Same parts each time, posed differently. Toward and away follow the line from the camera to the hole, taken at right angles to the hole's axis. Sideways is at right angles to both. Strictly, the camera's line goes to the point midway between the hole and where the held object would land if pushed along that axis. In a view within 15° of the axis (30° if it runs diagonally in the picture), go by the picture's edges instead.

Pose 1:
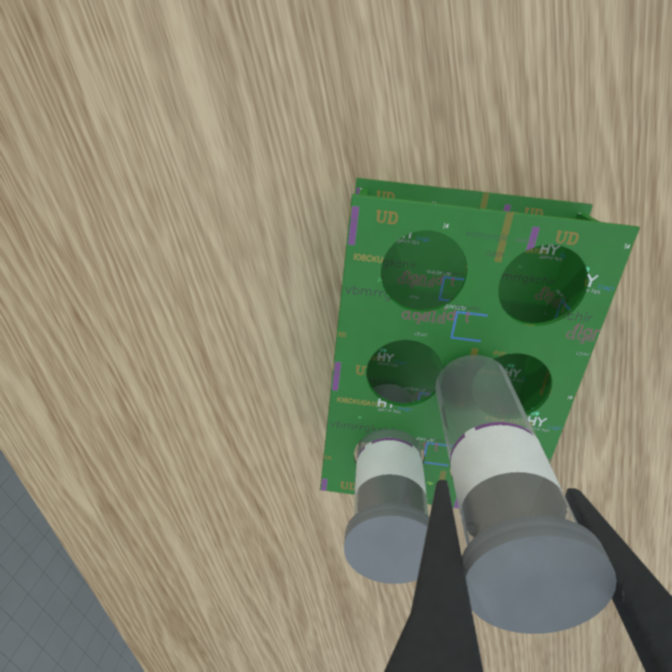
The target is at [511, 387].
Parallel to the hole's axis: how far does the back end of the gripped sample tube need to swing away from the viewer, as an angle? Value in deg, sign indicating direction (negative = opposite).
0
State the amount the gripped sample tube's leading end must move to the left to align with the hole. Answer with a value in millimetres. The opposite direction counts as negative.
-13.3
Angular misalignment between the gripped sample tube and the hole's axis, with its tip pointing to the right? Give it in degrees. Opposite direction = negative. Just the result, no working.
0
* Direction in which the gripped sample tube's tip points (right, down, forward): [0.08, -0.44, 0.89]

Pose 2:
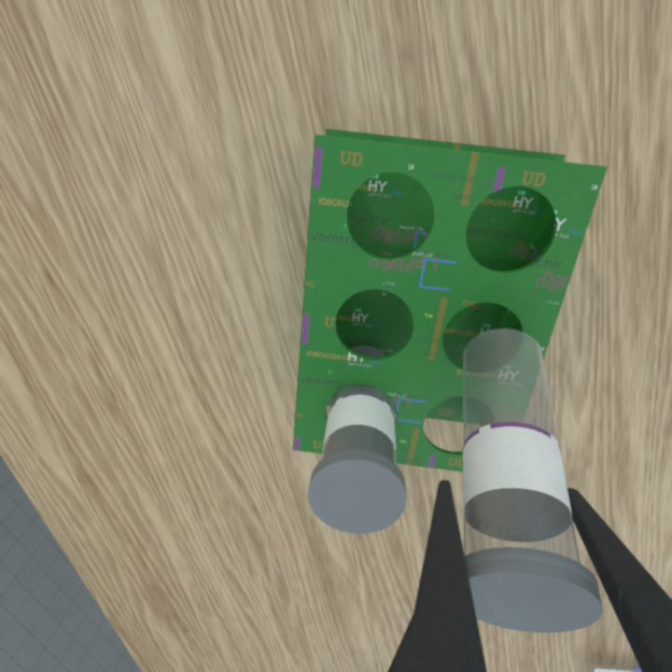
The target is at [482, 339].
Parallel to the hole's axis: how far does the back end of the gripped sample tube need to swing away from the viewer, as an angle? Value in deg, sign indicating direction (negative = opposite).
-10
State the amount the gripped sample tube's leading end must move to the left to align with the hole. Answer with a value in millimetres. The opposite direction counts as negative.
3.6
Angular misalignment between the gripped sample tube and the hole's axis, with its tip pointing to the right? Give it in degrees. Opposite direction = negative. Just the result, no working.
13
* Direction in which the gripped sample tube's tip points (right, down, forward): [0.19, -0.65, 0.73]

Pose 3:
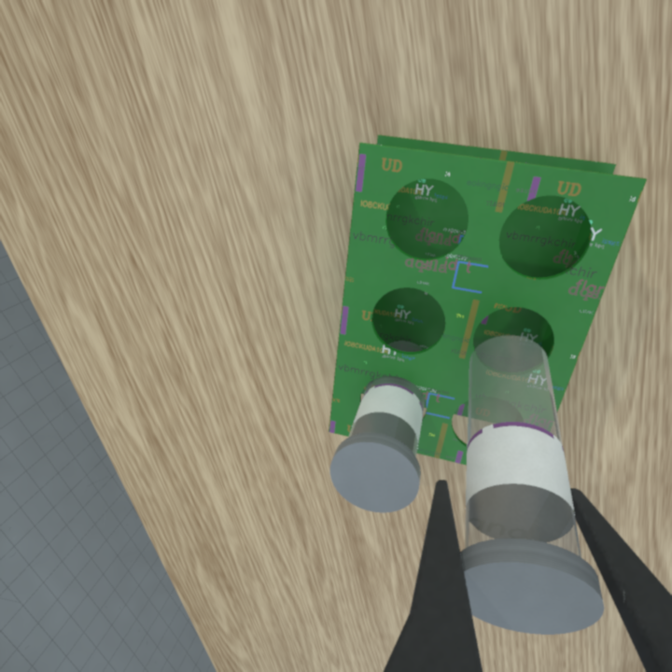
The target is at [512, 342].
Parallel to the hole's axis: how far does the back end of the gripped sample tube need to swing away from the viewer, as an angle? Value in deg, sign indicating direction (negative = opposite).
-11
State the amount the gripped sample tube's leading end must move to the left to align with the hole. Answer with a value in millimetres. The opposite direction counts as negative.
-2.8
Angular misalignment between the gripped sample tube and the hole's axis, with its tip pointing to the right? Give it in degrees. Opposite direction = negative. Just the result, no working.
2
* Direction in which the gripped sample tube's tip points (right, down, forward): [0.23, -0.60, 0.77]

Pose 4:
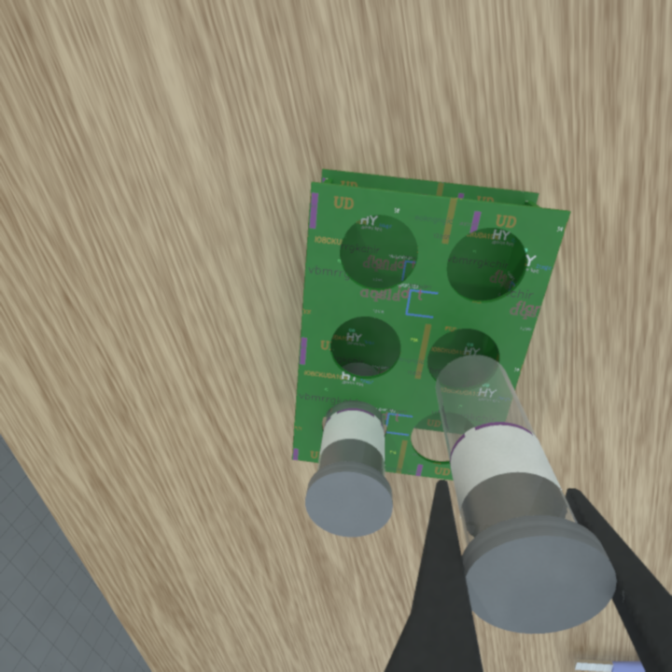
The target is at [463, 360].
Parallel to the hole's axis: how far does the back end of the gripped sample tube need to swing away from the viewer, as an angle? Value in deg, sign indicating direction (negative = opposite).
0
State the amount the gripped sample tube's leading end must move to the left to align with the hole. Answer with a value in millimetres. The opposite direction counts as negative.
0.0
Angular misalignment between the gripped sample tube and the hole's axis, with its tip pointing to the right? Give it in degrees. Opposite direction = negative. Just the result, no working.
0
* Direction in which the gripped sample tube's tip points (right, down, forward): [0.08, -0.44, 0.89]

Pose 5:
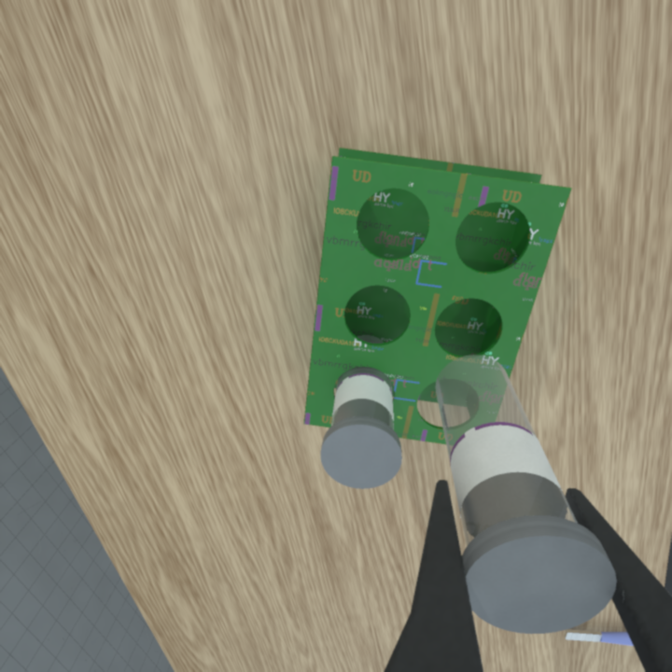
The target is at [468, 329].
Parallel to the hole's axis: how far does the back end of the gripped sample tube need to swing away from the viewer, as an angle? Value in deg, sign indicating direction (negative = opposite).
0
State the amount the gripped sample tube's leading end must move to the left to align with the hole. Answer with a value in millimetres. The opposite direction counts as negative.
-6.4
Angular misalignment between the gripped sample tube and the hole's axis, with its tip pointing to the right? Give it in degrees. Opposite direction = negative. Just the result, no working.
0
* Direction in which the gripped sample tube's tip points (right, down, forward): [0.08, -0.44, 0.89]

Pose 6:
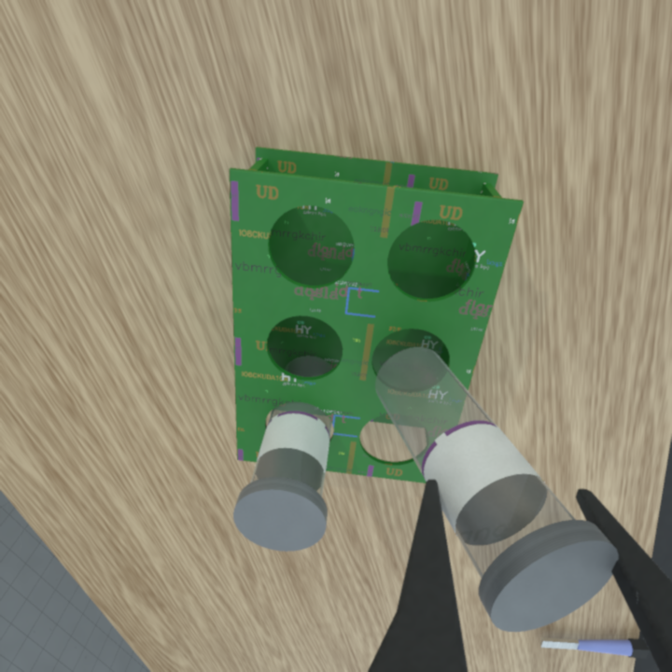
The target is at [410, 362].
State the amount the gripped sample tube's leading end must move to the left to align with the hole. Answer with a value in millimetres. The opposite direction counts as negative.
-1.3
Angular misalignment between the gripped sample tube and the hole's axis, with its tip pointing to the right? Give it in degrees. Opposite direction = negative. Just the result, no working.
-20
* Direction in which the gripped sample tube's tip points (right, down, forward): [-0.27, -0.50, 0.83]

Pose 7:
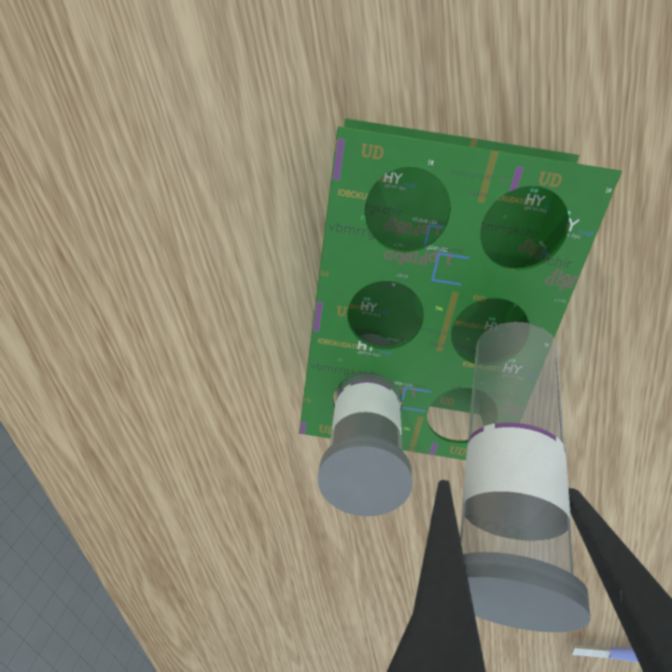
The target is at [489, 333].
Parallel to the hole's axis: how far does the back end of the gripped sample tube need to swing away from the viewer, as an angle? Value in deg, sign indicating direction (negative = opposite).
-10
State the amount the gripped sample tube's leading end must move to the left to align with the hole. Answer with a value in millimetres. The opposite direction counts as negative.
6.0
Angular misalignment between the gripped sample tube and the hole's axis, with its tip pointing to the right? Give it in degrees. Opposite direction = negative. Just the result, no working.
18
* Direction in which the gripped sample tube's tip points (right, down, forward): [0.26, -0.70, 0.66]

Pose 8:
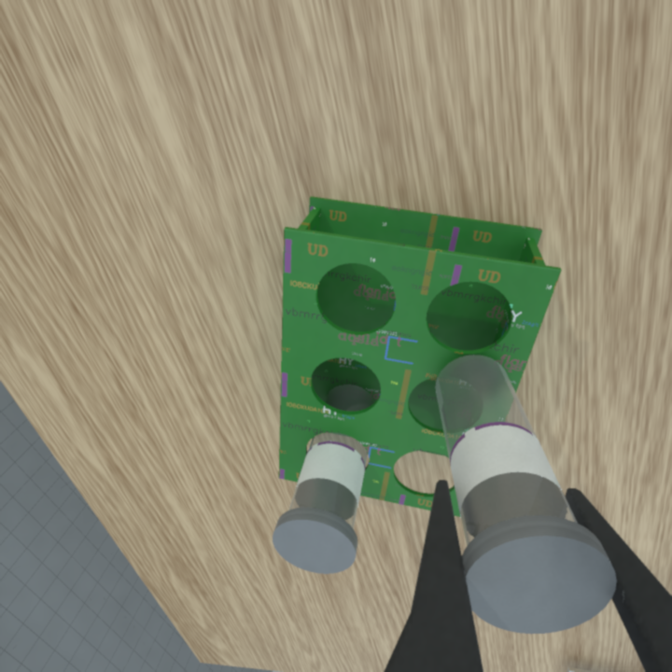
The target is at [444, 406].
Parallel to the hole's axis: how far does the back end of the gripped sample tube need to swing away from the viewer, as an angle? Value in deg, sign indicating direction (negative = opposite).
5
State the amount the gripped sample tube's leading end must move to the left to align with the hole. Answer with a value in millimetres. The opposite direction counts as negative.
10.1
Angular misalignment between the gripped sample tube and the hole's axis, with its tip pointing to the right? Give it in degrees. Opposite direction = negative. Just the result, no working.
-7
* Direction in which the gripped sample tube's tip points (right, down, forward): [0.08, -0.44, 0.89]
